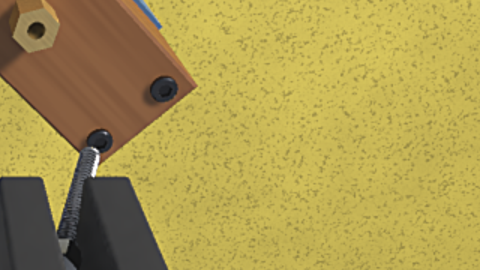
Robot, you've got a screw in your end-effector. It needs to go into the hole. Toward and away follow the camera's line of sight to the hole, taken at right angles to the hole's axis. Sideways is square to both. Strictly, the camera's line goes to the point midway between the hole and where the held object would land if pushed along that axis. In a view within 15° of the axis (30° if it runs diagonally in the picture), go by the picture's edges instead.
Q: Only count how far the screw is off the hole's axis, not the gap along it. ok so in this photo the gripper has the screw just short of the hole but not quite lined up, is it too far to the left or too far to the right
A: too far to the right
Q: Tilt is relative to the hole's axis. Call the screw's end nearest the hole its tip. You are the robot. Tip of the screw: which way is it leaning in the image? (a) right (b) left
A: a
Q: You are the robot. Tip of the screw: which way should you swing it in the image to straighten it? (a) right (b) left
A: b
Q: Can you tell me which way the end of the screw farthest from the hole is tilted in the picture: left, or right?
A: Left
